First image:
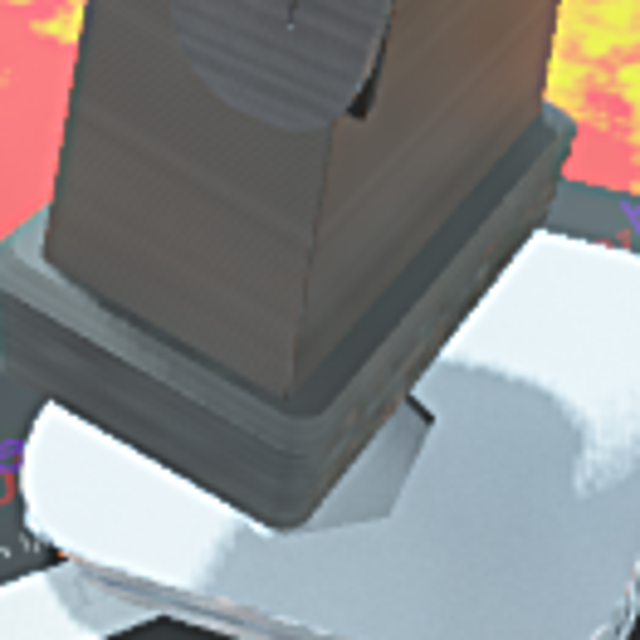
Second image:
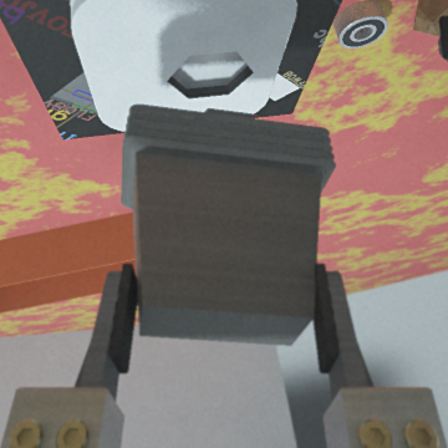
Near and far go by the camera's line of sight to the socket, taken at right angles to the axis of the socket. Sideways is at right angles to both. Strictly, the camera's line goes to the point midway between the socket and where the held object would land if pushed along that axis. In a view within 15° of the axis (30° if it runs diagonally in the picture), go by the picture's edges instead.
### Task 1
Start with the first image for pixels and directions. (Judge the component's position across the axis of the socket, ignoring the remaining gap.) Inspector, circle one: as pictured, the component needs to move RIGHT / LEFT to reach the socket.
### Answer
Left
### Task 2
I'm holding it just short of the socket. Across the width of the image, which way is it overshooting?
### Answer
To the right.
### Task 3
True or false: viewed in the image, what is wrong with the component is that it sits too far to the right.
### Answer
True
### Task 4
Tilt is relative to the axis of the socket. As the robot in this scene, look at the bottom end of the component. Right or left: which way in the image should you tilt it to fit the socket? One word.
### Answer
right
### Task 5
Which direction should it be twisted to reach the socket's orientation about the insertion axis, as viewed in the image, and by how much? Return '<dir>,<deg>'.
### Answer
counterclockwise,7
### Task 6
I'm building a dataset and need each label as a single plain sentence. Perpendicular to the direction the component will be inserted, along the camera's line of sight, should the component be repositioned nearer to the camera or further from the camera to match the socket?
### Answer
It should be repositioned further from the camera.
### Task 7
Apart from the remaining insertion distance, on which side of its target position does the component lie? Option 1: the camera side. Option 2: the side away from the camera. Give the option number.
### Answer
1
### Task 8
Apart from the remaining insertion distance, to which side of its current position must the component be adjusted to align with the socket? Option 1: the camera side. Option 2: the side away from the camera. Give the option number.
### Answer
2
